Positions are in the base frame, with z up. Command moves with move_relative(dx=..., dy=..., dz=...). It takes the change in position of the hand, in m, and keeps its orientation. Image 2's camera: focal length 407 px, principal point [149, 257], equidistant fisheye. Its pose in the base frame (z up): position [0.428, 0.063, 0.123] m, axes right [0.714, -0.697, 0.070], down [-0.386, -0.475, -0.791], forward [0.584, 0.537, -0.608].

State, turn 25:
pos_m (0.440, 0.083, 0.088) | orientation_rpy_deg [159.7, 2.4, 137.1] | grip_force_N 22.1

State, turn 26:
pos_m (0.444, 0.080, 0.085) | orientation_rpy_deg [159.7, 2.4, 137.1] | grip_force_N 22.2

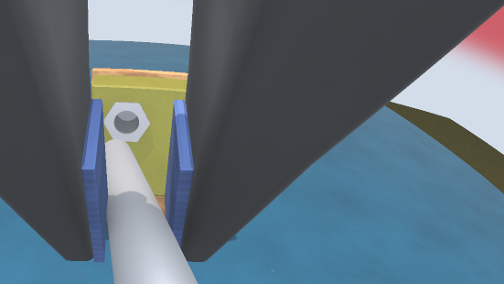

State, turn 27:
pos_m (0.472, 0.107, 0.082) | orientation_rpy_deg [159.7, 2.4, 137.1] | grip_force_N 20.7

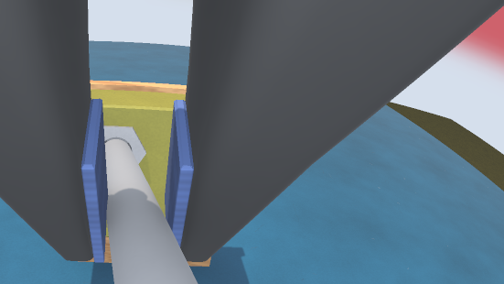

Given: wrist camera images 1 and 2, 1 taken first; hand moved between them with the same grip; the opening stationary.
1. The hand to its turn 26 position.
move_relative(dx=-0.028, dy=-0.027, dz=0.003)
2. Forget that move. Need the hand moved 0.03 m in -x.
move_relative(dx=-0.030, dy=0.000, dz=0.000)
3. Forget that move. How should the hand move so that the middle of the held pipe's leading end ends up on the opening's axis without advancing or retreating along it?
move_relative(dx=0.000, dy=0.000, dz=0.000)
